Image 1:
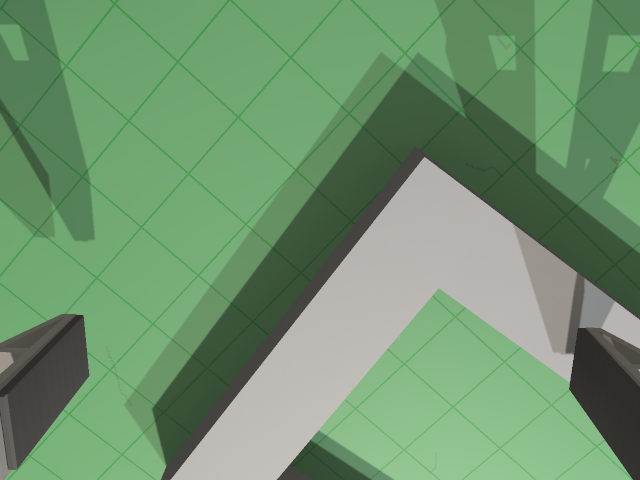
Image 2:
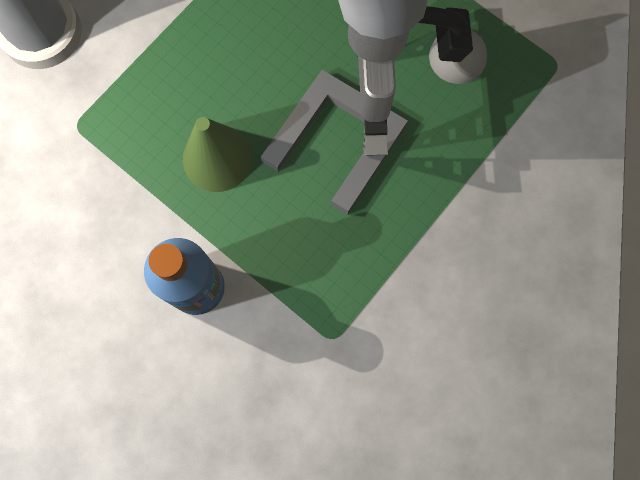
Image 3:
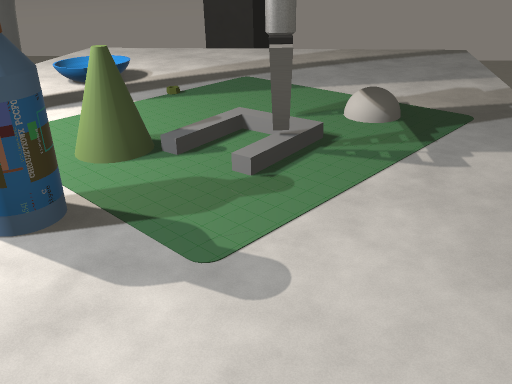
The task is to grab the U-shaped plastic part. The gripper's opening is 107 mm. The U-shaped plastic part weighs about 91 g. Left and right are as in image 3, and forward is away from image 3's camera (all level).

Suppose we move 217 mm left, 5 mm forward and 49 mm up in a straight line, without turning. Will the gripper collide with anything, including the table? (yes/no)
yes
